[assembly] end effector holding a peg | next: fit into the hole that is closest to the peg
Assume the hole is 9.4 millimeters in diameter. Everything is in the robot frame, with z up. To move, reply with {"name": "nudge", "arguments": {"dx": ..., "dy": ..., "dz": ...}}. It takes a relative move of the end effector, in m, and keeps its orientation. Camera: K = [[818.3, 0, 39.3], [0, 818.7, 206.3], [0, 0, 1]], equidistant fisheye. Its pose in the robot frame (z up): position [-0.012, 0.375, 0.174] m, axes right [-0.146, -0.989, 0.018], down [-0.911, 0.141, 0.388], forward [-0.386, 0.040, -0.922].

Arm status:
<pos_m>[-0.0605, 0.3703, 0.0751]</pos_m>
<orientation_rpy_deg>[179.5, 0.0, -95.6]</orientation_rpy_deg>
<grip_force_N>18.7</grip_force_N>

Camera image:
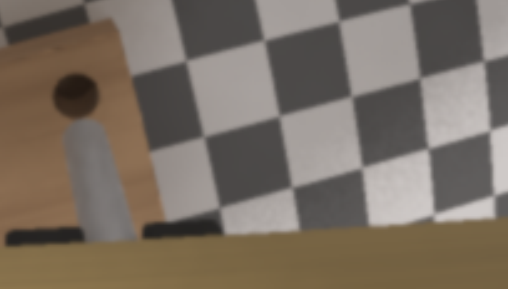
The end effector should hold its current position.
{"name": "nudge", "arguments": {"dx": 0.0000, "dy": 0.0000, "dz": 0.0000}}

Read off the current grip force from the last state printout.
18.7 N
